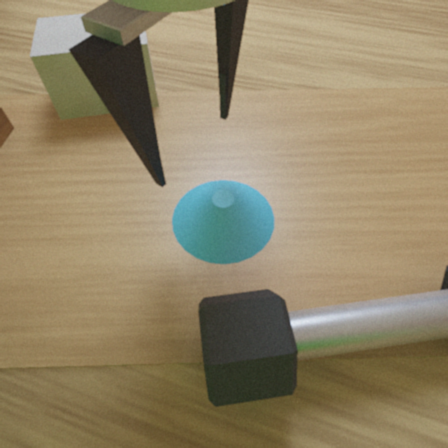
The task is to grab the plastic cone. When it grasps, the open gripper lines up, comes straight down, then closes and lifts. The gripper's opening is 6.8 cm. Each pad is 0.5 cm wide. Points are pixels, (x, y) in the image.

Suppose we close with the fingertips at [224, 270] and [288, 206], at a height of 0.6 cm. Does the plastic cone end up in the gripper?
No.
